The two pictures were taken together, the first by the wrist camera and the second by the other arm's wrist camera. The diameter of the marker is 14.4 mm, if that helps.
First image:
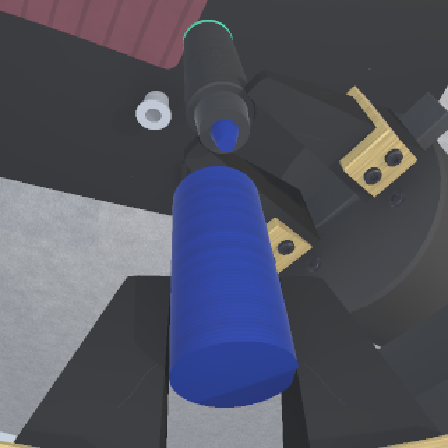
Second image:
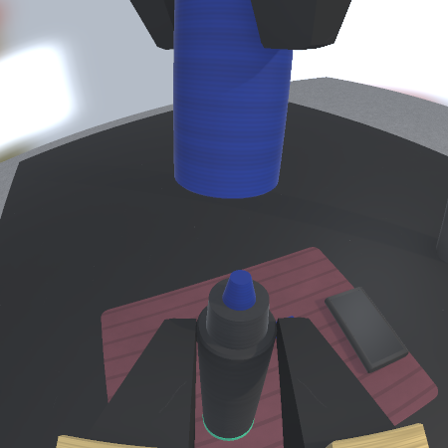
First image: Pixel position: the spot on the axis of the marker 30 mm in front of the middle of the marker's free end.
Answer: (241, 229)
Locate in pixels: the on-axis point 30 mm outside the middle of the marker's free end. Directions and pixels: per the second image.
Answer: (250, 127)
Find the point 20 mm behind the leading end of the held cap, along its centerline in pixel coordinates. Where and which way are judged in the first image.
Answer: (223, 273)
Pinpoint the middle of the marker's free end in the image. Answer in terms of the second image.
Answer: (240, 277)
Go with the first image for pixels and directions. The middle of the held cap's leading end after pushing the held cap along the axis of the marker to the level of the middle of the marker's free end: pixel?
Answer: (209, 147)
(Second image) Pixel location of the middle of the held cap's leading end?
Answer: (226, 176)
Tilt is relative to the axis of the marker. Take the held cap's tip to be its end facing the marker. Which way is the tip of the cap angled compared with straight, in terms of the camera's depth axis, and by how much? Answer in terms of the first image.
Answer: Away from the camera, 3°
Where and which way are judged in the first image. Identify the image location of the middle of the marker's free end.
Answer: (226, 144)
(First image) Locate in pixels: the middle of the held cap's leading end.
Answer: (216, 202)
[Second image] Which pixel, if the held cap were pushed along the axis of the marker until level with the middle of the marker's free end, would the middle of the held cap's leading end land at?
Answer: (223, 268)
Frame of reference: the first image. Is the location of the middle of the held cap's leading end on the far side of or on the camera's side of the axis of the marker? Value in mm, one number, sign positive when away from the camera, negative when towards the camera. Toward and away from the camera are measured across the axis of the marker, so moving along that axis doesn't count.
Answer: +0.2
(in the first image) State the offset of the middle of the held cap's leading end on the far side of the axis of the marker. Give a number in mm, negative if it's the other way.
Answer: +0.2
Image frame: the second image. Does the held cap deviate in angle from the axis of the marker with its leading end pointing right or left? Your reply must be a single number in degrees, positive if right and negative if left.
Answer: -2
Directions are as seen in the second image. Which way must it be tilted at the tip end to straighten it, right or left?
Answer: right
